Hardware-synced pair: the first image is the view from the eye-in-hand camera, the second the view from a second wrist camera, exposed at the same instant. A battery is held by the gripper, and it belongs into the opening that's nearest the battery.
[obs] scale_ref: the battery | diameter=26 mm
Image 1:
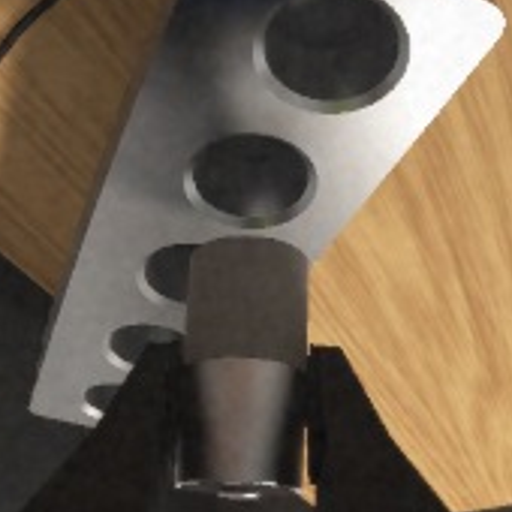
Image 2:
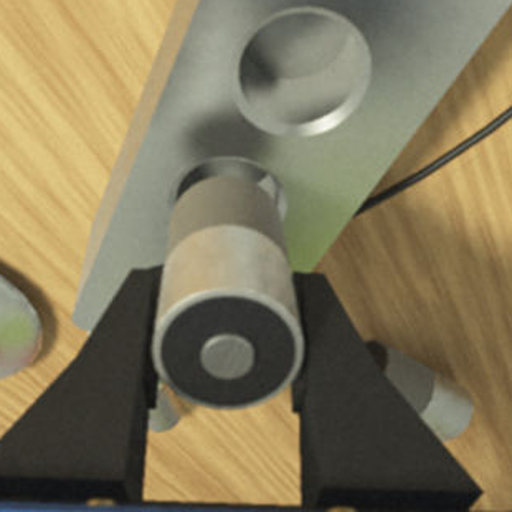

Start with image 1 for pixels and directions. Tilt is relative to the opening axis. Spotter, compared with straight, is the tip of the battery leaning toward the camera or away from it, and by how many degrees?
Toward the camera, 16°
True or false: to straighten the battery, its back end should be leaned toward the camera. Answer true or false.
true
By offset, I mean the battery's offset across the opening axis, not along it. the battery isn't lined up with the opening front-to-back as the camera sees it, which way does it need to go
forward, toward the camera
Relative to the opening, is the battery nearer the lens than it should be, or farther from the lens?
Farther
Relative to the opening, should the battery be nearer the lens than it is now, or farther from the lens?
Nearer
